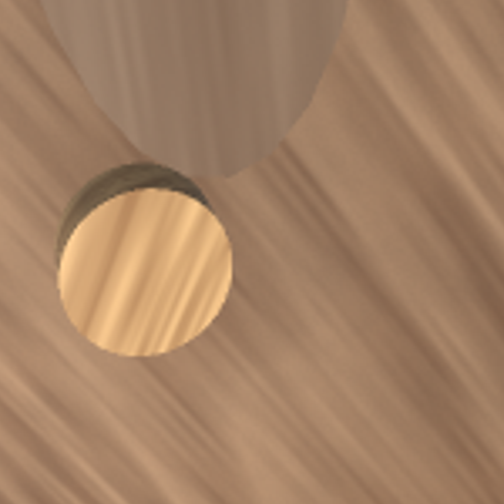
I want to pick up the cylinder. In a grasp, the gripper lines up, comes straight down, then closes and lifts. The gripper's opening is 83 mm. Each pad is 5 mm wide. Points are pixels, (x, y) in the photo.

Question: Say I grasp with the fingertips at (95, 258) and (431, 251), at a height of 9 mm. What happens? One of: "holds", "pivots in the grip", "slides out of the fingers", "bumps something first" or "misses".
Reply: bumps something first
